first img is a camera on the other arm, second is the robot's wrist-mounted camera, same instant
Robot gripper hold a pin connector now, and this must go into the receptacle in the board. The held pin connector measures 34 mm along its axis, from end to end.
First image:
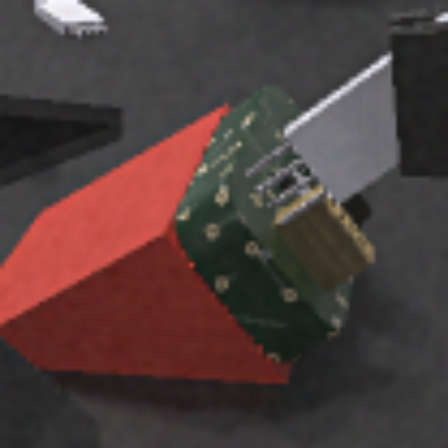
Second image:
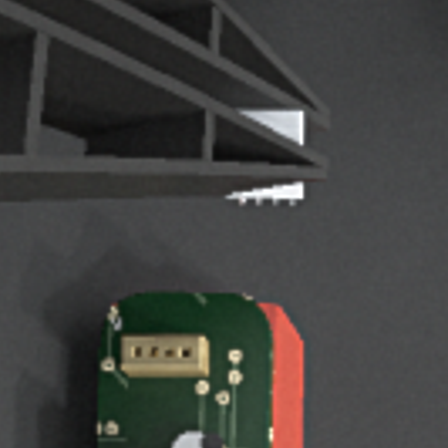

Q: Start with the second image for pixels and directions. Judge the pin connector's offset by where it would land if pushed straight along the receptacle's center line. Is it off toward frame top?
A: Yes
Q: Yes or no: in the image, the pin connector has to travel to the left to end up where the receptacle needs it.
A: Yes
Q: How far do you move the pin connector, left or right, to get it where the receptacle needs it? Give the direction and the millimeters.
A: 15.7 mm left
